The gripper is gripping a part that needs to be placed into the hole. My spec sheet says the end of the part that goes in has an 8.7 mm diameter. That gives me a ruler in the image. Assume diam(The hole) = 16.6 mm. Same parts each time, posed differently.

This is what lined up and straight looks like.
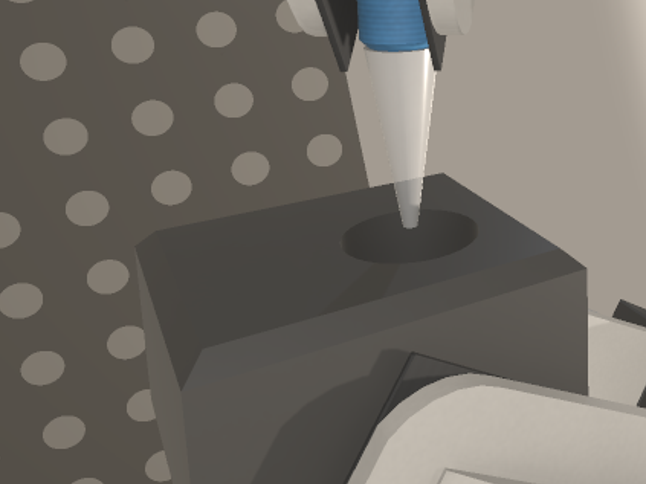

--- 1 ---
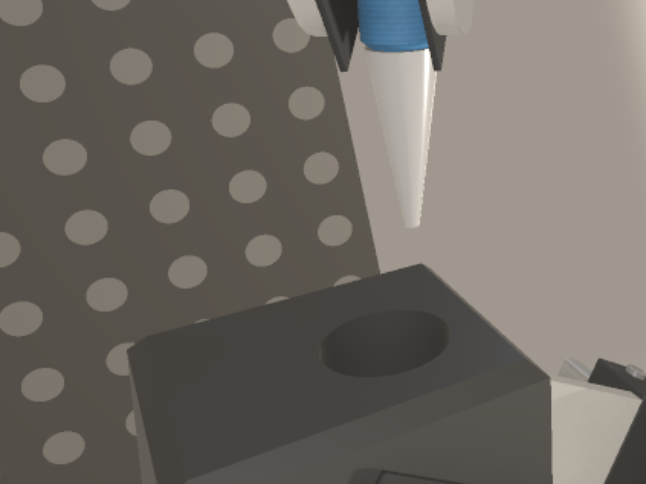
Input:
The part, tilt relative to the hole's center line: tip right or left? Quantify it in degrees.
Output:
0°
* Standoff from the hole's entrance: 17.3 mm
